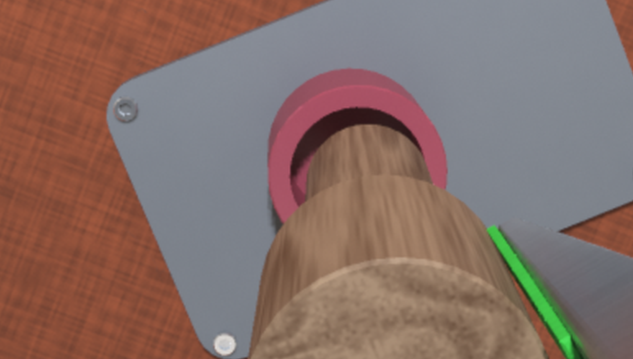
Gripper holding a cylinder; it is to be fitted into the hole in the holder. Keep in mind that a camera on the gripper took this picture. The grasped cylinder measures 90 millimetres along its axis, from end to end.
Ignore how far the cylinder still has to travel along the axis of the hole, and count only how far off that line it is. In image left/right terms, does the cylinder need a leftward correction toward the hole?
Yes

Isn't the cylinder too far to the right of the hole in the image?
Yes

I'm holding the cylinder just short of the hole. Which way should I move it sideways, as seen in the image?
Left.

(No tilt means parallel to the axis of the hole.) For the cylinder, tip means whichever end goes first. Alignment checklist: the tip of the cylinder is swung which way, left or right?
right
